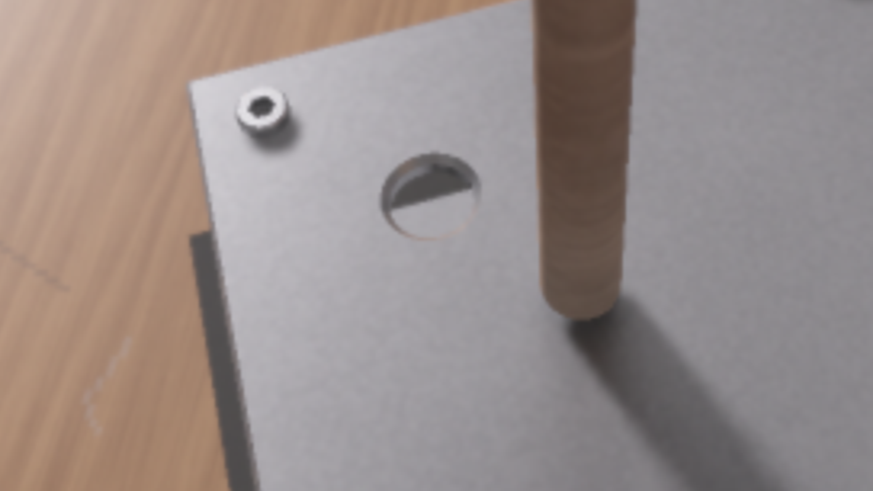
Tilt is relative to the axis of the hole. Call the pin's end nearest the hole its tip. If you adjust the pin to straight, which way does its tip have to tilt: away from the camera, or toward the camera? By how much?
Toward the camera, 6 degrees
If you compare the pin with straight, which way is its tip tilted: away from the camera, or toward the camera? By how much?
Away from the camera, 6 degrees
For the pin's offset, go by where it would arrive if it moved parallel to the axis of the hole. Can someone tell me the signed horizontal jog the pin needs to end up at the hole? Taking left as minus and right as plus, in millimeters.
-10 mm
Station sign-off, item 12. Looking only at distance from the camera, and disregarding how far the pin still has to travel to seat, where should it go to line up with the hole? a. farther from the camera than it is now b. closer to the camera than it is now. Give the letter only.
a
